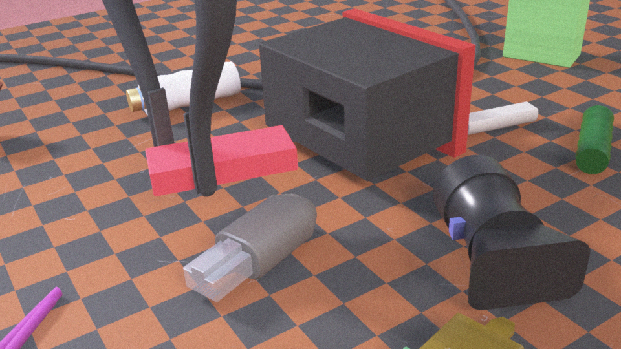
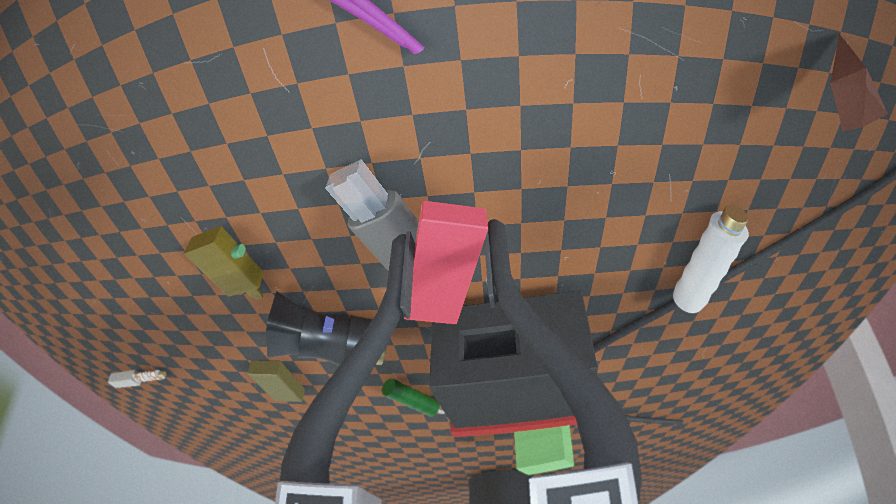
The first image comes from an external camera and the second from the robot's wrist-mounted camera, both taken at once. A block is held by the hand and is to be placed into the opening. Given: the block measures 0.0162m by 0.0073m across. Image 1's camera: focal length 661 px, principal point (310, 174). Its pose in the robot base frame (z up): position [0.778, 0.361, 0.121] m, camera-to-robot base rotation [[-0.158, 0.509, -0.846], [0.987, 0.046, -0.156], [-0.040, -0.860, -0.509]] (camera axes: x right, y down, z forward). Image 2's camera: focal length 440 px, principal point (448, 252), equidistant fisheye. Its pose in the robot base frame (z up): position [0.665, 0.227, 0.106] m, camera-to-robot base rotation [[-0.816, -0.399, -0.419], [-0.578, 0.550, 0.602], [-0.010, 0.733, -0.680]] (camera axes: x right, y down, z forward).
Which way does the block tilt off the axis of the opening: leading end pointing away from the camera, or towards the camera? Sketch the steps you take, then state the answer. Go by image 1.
If it were straight, the block would be seen about 59° from end-on
It's seen about 78° from end-on
Its back end leans 78 - 59 = 19° away from the camera, so its leading end points towards the camera
Final answer: towards
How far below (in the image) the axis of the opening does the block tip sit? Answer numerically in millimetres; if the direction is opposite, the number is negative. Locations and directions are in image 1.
6.2
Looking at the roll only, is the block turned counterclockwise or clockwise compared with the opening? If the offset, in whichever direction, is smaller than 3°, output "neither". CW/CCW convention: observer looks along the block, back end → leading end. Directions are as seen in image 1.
neither
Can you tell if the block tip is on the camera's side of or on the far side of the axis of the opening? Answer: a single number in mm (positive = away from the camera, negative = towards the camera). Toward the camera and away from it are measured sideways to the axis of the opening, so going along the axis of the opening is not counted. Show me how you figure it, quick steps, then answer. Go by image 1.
Image 1: leading end at (290, 146), opening at (323, 113)
Image 2: leading end at (430, 312), opening at (488, 342)
Let g be the gap along the axis, d the offset away from image 1's camera, and s the offset downward in image 1
s ≈ 6.2 mm
In image 1 it looks 12.9 mm out along the axis: 0.82 g + 0.57 d - 0.01 s = 12.9
In image 2 it looks -15.0 mm across the axis (right is positive): 0.93 d - 0.36 s = -15.0
Solving: g = 25.4 mm, d = -13.7 mm
Final answer: -13.7
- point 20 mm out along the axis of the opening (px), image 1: (275, 131)
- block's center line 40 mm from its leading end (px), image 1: (157, 170)
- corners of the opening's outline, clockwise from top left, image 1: (305, 91), (341, 108), (341, 135), (306, 117)
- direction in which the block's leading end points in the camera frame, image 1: [0.96, -0.18, 0.22]
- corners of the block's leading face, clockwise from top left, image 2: (405, 300), (456, 305), (456, 324), (404, 319)
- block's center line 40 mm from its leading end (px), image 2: (453, 220)
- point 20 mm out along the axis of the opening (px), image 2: (479, 311)
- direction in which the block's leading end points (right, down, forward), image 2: [-0.17, 0.67, 0.72]
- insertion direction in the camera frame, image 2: [0.22, 0.66, 0.71]
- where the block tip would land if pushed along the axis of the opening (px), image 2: (448, 351)
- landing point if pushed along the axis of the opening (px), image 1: (352, 121)
